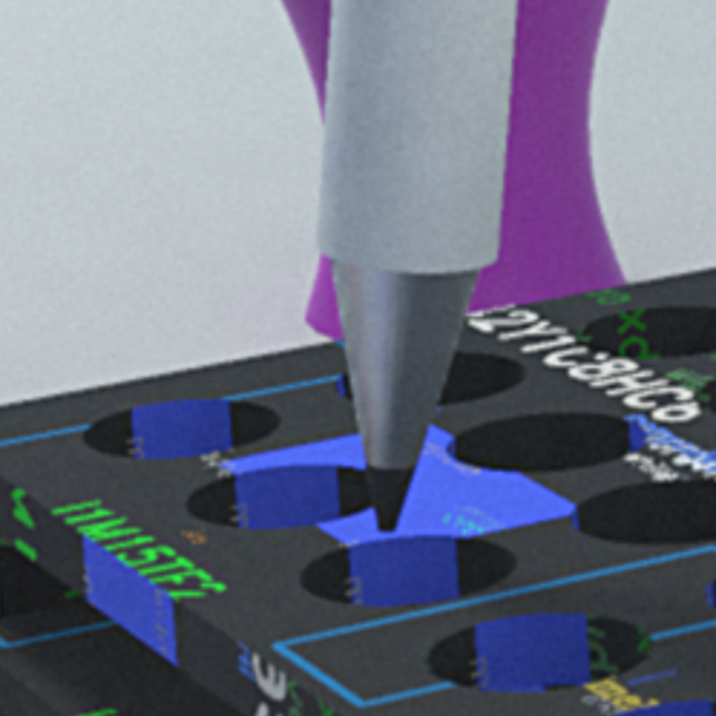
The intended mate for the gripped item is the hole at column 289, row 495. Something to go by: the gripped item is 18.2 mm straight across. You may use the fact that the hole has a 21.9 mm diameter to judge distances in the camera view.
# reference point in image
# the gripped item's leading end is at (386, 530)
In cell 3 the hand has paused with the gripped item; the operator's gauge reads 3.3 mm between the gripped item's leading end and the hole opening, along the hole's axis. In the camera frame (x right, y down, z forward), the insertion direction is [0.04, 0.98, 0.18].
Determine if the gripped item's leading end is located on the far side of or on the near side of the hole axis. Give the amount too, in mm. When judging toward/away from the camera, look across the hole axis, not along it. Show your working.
Lower end at (386, 530), hole at (289, 495)
Gap along the axis ≈ 3.3 mm
Pushed straight in, it lands at (388, 561)
Its miss has a component of 74.1 px to the near side
Scale that way ≈ 2.99 px/mm
Offset = 74.1 / 2.99 = 24.8 mm
Answer: 24.8 mm to the near side
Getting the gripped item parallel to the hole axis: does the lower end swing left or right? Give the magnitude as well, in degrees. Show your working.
Lower end at (386, 530)
50 mm back along its center line: (421, 46)
If it were straight, that would be at (354, 47)
The difference has a component of 67.2 px right
At about 10.15 px/mm, that's 67.2 / 10.15 = 6.6 mm
Its rear end leans asin(6.6 / 50) = 8° that way, so its lower end points left
Answer: 8° right
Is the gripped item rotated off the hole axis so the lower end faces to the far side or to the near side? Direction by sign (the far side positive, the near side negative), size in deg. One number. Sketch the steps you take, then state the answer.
If it were straight, the gripped item would be seen about 72° from end-on
It's seen about 73° from end-on
Its rear end leans 73 - 72 = 1° to the far side, so its lower end points to the near side
Answer: -1
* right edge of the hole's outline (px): (393, 487)
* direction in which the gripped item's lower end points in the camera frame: [-0.09, 0.98, 0.16]
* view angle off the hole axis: 73°
